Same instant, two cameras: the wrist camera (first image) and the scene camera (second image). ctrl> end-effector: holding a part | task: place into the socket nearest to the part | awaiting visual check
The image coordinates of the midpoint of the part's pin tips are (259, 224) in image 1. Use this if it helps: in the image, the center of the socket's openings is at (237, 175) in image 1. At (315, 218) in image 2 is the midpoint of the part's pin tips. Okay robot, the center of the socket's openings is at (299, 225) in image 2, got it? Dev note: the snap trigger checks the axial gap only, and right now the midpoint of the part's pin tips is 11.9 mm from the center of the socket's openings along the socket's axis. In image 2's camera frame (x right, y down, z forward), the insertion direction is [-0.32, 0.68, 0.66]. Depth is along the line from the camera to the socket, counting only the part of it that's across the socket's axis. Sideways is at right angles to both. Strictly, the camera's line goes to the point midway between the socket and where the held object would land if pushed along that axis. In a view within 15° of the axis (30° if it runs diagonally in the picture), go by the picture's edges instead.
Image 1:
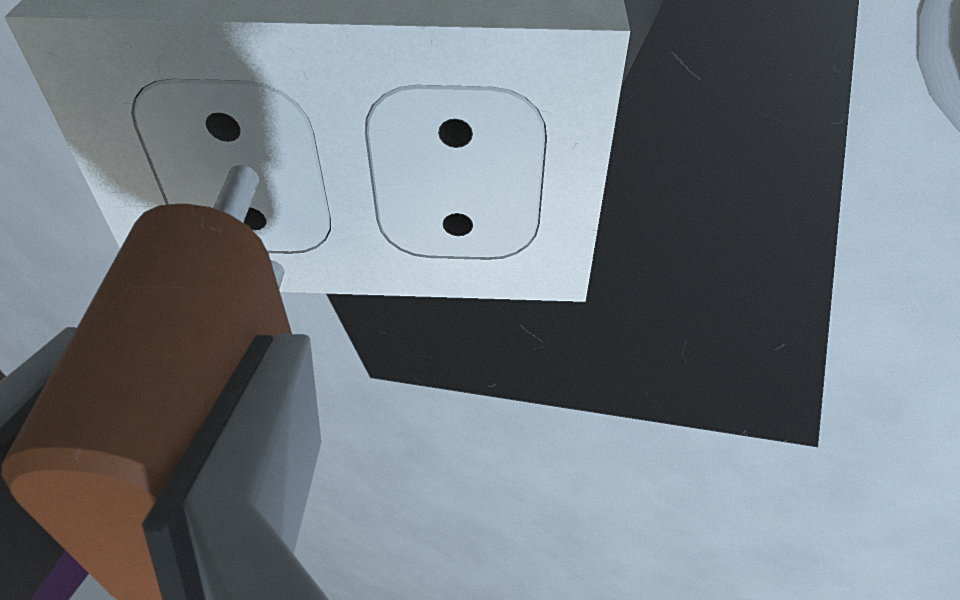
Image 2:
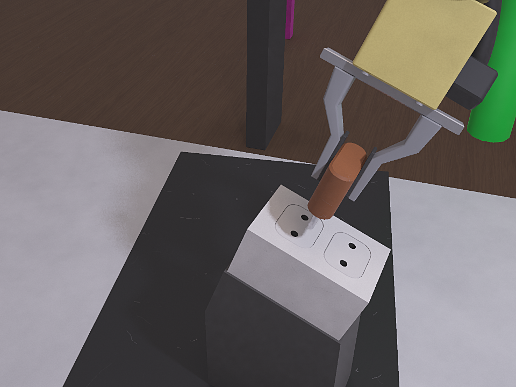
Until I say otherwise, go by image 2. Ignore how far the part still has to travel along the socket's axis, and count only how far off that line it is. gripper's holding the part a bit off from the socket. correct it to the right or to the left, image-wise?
to the left
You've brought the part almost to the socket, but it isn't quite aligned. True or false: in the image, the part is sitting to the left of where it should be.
False
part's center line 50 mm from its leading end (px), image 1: (146, 528)
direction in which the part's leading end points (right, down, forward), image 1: [0.04, -0.74, 0.68]
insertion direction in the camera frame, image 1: [0.04, -0.74, 0.68]
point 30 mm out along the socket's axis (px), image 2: (317, 194)
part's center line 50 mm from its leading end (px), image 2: (347, 163)
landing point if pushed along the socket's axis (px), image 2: (308, 230)
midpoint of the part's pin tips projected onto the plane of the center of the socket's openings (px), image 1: (276, 176)
